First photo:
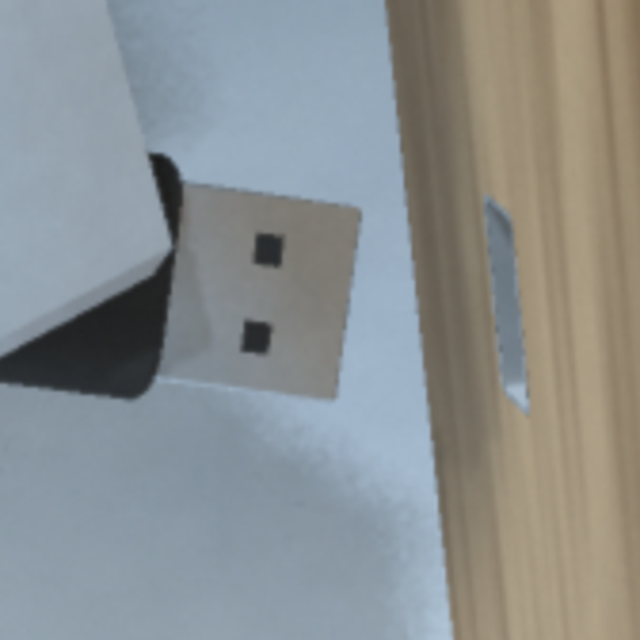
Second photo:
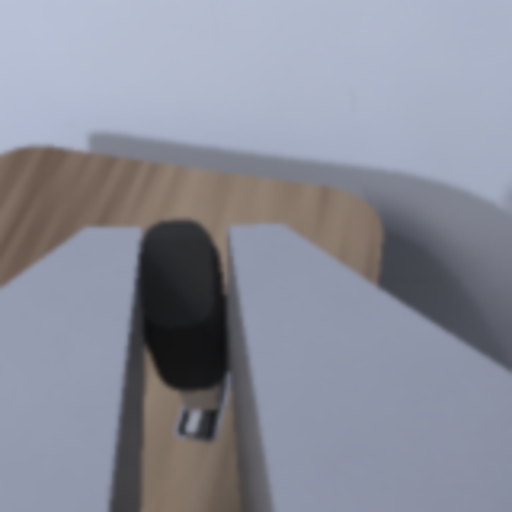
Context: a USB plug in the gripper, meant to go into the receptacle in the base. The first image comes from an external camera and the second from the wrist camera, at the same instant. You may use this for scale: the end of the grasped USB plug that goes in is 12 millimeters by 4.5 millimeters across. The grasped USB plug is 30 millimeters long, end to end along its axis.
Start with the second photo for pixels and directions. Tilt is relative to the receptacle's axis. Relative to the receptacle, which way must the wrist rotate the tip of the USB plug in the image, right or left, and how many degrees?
Left, 5 degrees

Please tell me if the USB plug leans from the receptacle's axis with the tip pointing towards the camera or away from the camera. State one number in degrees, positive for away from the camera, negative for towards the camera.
19

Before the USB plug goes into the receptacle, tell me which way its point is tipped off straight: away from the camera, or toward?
Away

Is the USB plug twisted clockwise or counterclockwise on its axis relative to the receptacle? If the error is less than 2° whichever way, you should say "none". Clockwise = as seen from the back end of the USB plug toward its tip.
counterclockwise

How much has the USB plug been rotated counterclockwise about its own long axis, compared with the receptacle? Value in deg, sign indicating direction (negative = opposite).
14

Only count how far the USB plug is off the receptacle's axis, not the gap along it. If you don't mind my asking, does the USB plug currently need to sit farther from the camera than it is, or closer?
farther

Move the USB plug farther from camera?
Yes
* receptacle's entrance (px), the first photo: [507, 305]
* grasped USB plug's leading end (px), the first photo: [338, 305]
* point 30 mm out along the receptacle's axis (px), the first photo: [40, 399]
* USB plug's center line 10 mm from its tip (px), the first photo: [184, 283]
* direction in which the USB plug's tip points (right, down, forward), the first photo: [0.95, 0.10, 0.30]
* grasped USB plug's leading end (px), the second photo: [200, 367]
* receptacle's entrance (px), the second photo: [204, 402]
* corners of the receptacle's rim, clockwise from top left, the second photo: [196, 366], [230, 372], [212, 441], [176, 434]
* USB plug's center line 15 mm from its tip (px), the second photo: [189, 325]
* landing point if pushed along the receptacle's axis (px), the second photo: [200, 414]
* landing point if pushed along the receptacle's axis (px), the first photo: [504, 271]

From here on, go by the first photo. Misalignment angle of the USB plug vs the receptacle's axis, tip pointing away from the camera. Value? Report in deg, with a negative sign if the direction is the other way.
7

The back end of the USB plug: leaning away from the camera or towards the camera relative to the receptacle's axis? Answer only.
towards
